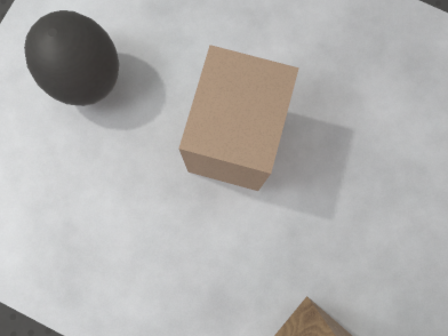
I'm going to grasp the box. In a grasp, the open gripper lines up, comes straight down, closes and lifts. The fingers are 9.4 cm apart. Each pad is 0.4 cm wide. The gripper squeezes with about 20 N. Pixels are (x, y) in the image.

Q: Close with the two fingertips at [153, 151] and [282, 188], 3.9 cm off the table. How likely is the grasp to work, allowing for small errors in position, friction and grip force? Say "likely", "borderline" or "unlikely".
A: borderline
